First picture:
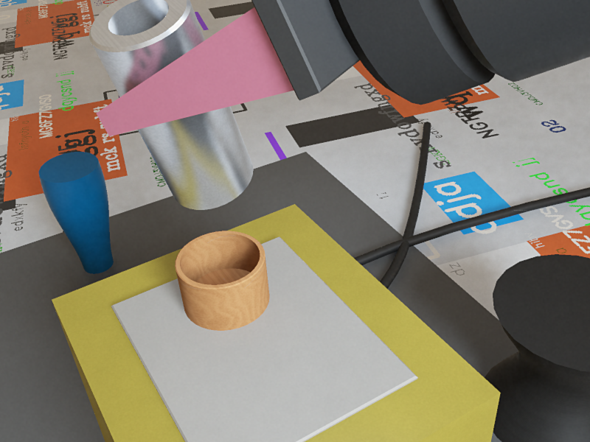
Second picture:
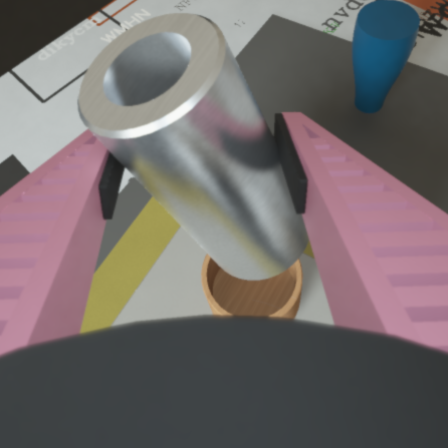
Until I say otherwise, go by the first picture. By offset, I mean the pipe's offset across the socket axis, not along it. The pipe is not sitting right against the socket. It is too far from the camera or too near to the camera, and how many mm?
Too far from the camera, by 3.4 mm.
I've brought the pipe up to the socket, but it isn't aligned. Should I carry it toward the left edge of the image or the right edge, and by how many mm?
The left edge, 1.8 mm
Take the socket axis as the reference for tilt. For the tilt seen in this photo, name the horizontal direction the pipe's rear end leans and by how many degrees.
Left, 12°
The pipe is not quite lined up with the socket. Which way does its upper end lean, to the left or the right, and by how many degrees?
To the left, 12°
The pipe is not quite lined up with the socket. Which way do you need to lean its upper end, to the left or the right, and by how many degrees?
To the right, 12°
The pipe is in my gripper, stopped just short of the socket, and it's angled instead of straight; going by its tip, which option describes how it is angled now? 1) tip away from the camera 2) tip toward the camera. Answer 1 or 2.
1
